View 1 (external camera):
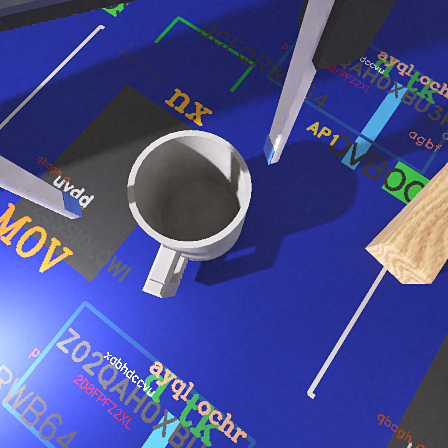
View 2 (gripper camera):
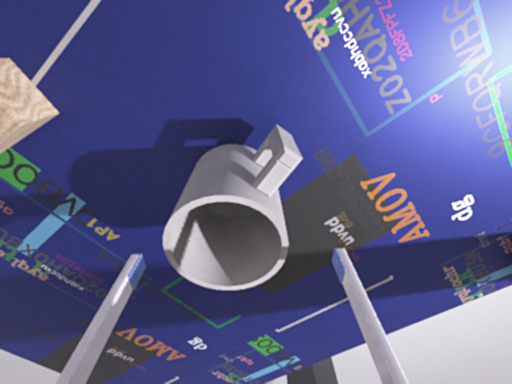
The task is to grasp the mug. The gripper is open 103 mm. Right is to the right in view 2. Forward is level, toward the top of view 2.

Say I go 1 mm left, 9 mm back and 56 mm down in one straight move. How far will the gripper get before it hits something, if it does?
All the way
